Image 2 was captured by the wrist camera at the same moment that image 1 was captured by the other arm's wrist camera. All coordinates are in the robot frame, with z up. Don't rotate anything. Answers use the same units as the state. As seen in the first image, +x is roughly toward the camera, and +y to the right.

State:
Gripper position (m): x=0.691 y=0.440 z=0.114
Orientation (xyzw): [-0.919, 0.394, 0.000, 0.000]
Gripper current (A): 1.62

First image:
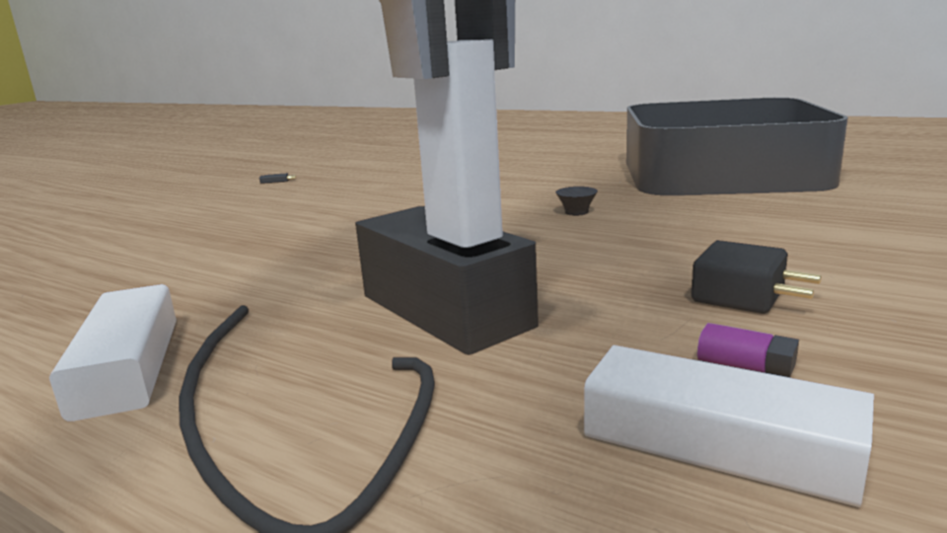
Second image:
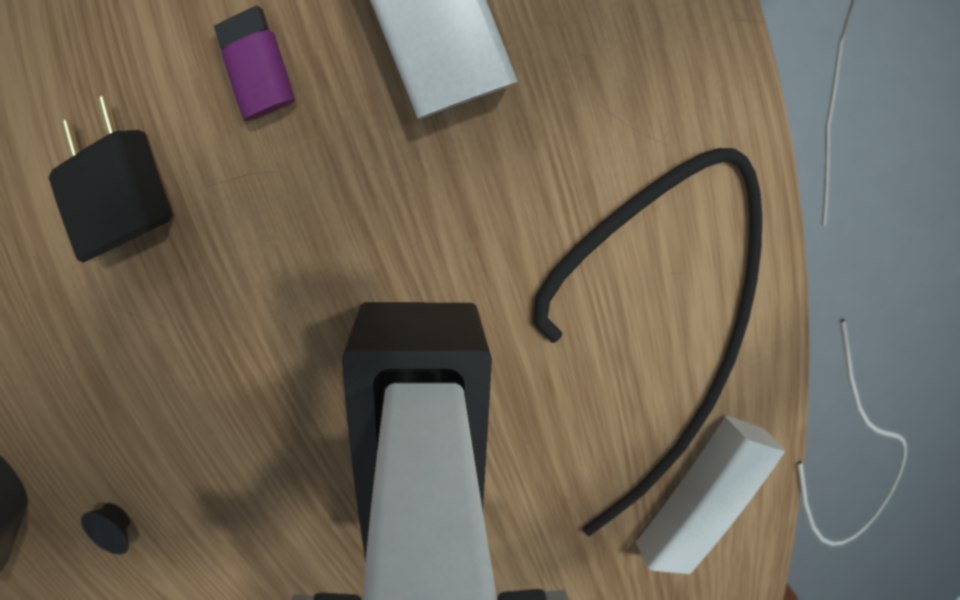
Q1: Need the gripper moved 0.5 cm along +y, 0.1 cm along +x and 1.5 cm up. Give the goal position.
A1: x=0.692 y=0.445 z=0.129
